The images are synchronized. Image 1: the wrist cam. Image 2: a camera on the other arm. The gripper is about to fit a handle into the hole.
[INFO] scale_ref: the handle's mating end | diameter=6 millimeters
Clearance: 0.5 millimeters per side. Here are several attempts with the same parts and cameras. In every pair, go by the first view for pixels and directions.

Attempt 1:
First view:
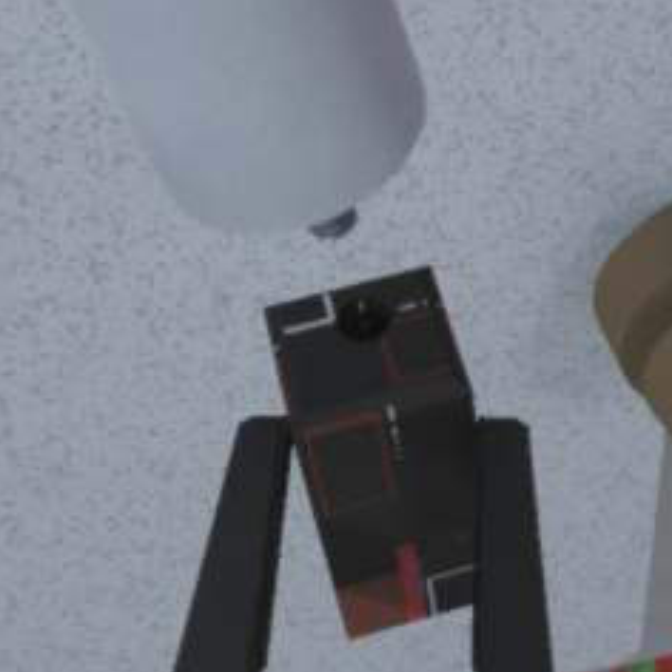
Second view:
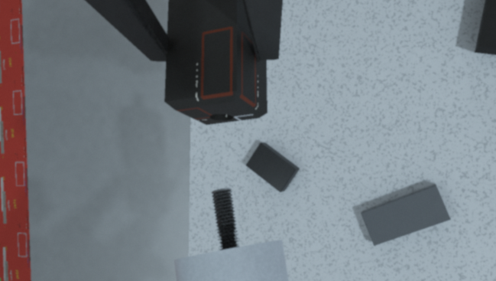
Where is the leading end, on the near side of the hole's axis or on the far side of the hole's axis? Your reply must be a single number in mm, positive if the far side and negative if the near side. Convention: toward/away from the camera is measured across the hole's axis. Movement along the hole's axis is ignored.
-2.4

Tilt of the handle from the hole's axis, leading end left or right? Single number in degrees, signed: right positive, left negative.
8

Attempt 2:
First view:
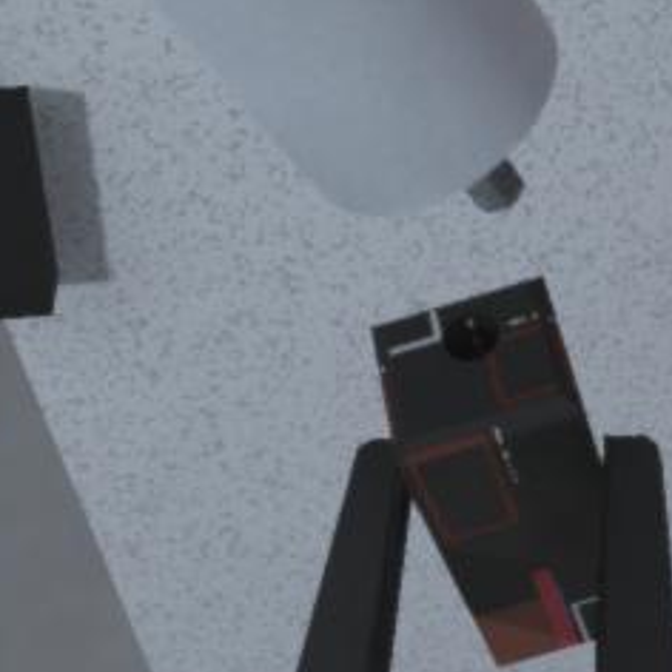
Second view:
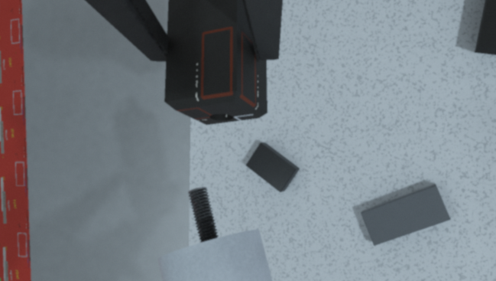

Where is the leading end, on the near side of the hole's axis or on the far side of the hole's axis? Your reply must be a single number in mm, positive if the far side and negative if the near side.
0.9

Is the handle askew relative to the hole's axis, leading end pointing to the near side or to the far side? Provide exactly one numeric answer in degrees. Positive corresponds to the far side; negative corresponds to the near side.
-4

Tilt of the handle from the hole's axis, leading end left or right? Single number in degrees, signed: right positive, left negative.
14

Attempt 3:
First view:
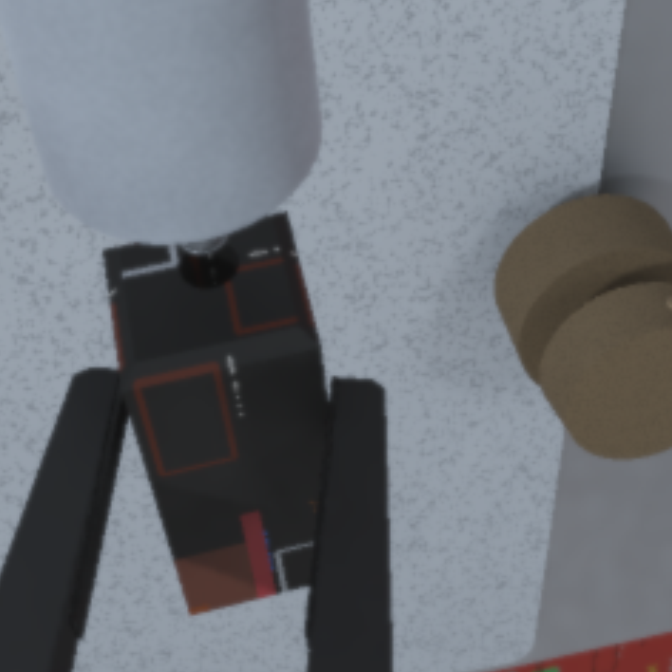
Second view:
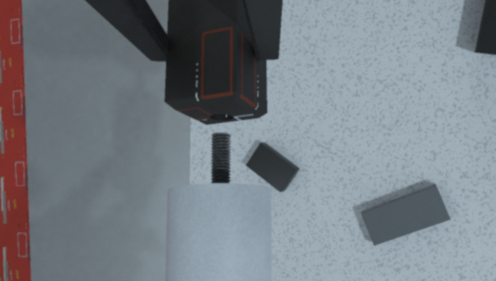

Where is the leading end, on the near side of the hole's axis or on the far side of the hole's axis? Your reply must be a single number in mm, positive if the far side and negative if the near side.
0.0

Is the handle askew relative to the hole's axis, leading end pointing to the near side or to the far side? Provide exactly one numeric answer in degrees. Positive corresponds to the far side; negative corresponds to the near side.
0

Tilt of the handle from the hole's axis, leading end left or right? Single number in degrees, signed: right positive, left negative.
0

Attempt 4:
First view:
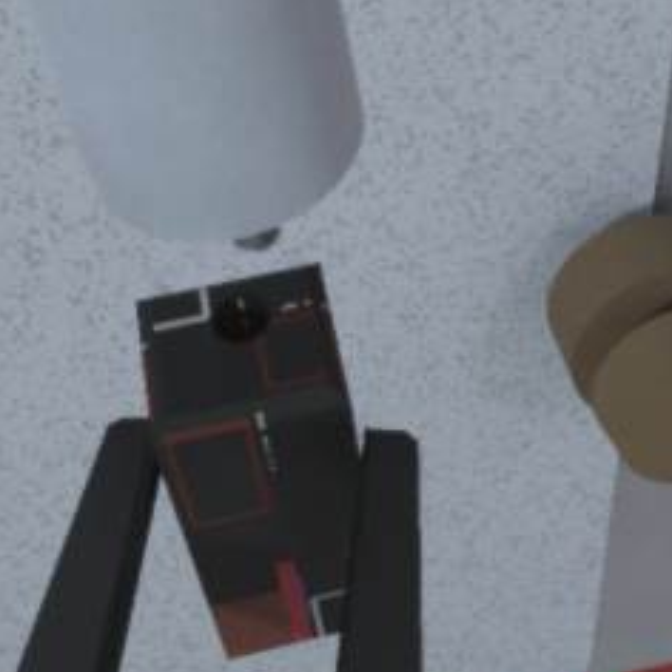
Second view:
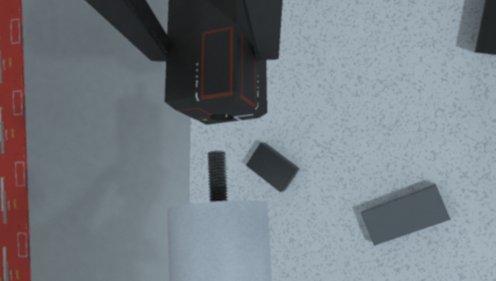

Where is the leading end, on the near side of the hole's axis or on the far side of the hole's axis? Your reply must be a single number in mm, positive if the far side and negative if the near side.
3.8

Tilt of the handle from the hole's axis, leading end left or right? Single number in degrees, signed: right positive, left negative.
3
